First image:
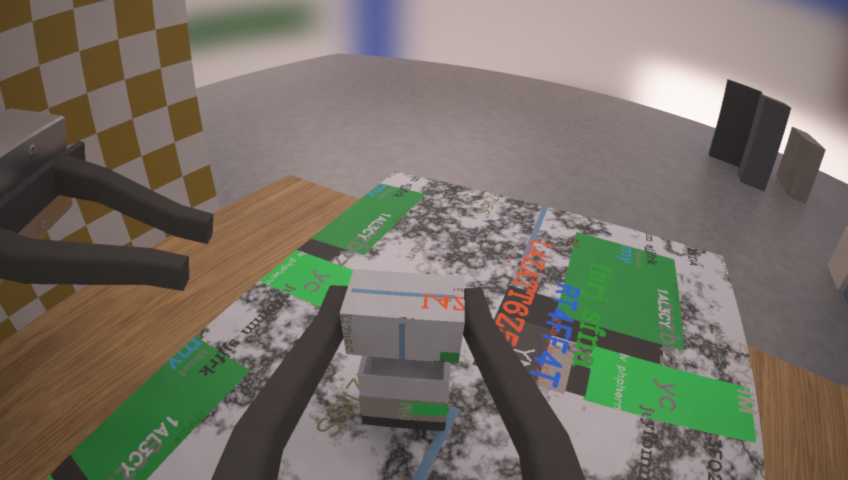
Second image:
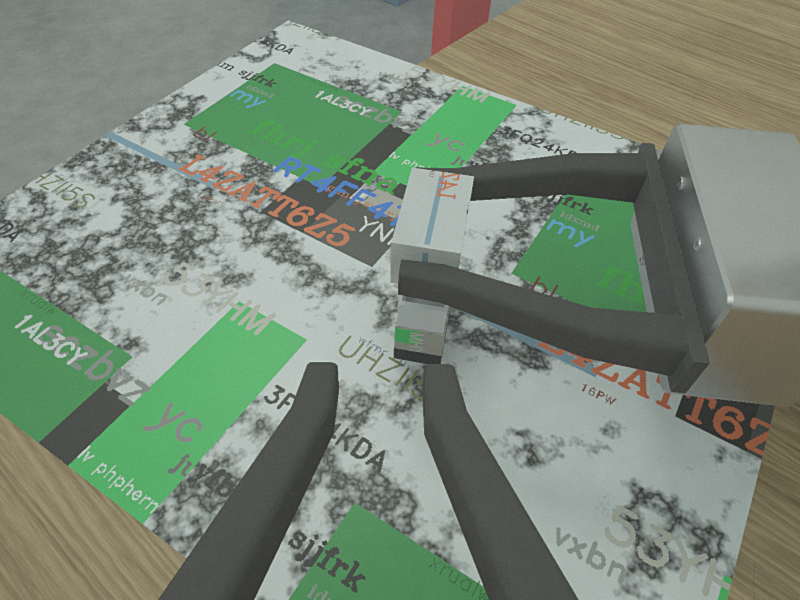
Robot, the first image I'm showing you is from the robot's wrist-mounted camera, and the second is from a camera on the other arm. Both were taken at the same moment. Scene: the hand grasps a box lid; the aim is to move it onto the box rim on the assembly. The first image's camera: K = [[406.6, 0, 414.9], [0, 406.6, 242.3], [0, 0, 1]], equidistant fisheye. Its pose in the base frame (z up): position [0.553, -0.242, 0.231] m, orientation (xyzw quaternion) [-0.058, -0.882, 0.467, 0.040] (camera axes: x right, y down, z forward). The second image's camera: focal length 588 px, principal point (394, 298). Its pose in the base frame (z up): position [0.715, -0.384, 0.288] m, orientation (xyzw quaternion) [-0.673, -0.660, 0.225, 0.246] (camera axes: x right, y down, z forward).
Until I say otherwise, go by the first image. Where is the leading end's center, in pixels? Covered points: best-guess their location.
(405, 335)
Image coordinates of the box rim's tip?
(405, 361)
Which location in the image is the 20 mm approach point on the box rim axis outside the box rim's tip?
(405, 331)
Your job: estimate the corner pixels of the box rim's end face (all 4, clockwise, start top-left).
(365, 340), (450, 346), (449, 382), (357, 375)
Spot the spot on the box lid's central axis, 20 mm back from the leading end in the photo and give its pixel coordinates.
(405, 301)
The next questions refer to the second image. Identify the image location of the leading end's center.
(430, 248)
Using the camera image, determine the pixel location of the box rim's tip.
(429, 274)
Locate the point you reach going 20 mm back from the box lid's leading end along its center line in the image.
(434, 214)
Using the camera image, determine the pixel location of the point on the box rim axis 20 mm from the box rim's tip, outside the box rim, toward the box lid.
(432, 243)
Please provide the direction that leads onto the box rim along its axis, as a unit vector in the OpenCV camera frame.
[-0.02, 0.63, 0.78]
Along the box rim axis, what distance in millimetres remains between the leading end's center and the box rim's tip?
16.8 mm
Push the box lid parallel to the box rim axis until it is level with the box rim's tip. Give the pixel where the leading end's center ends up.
(428, 274)
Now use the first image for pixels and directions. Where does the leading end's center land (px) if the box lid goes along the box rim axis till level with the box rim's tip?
(405, 360)
